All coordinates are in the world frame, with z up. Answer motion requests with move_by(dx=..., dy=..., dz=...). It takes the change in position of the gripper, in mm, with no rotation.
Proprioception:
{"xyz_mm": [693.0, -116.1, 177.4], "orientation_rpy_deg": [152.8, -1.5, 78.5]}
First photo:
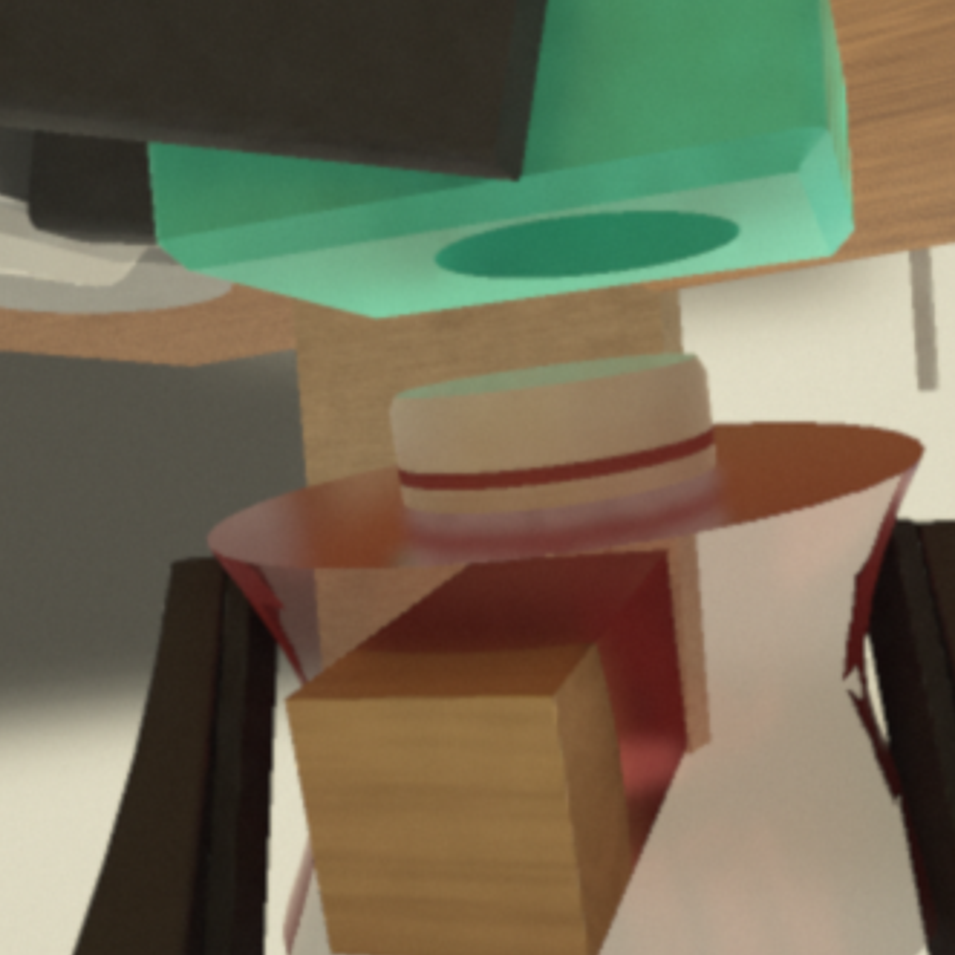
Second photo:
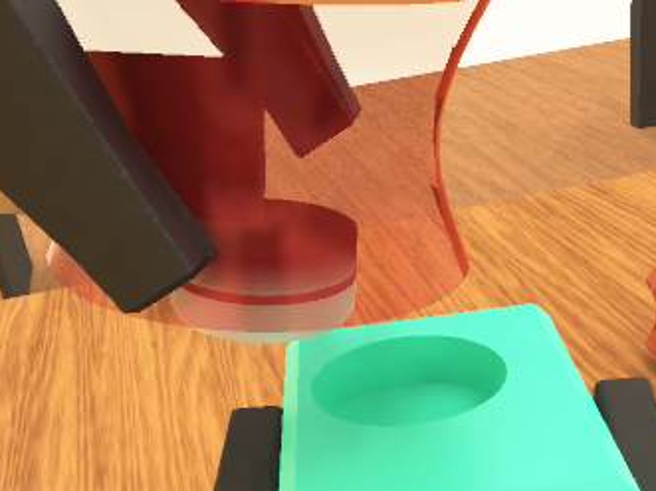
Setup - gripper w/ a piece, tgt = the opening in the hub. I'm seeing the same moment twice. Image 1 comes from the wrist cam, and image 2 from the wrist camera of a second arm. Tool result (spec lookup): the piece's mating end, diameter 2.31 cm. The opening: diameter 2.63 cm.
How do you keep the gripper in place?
move_by(dx=0.0, dy=0.0, dz=0.0)
